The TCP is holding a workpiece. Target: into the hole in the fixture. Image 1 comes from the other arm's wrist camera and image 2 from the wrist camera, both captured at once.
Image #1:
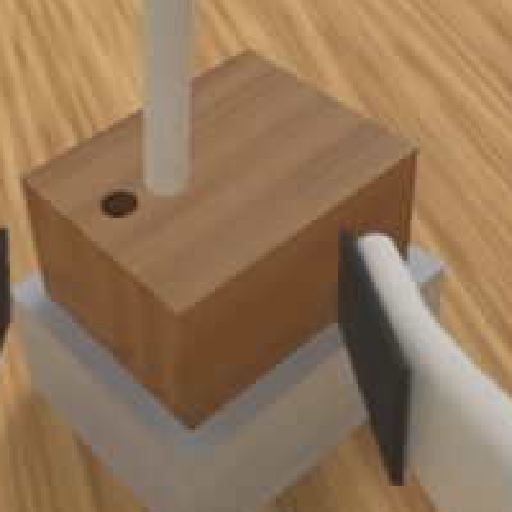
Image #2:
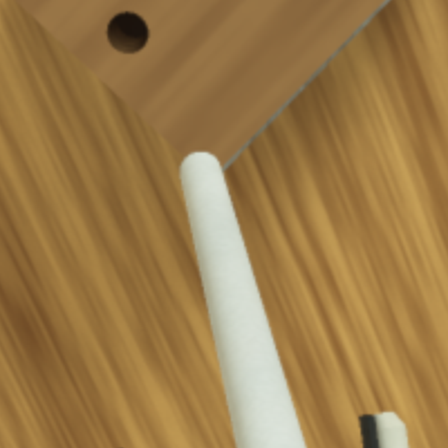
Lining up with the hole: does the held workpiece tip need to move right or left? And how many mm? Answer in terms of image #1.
left, 7.5 mm
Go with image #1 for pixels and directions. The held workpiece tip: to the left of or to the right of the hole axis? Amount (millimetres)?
right, 7.5 mm
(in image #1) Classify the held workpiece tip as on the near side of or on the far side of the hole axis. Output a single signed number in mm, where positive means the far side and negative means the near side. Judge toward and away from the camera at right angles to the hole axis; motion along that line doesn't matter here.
-19.2
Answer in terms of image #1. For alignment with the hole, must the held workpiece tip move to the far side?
yes
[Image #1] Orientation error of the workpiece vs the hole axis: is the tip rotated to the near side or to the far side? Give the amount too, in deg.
far side, 5°
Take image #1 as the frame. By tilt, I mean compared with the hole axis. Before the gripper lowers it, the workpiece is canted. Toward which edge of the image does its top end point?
Right
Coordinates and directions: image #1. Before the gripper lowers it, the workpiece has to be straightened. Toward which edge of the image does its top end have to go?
Left
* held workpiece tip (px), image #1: [166, 180]
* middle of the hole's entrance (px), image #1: [119, 204]
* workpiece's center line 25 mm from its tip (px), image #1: [167, 41]
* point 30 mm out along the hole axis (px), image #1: [98, 57]
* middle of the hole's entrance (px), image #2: [127, 32]
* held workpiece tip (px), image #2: [200, 171]
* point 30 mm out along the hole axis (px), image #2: [113, 61]
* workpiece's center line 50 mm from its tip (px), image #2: [233, 300]
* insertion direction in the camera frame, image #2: [-0.06, -0.32, 0.95]
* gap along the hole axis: 21.2 mm
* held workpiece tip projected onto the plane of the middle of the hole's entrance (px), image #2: [202, 142]
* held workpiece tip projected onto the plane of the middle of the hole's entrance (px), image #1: [176, 283]
